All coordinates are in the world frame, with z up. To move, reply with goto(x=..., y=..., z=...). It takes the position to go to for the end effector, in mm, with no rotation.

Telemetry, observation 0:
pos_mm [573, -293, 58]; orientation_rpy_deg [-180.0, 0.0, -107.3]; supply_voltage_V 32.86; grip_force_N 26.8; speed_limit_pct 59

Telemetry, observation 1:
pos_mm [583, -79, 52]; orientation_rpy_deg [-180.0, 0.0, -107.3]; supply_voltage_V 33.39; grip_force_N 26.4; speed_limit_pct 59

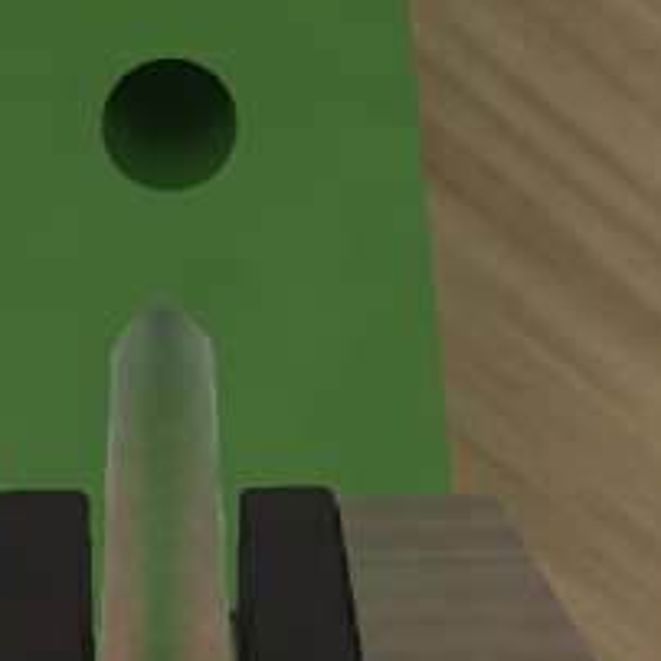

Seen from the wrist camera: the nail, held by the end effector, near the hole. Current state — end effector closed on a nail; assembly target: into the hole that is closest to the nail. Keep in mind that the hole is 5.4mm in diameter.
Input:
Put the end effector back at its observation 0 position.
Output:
goto(x=573, y=-293, z=58)

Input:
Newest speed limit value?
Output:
59%

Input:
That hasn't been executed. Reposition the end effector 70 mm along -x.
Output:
goto(x=513, y=-79, z=52)
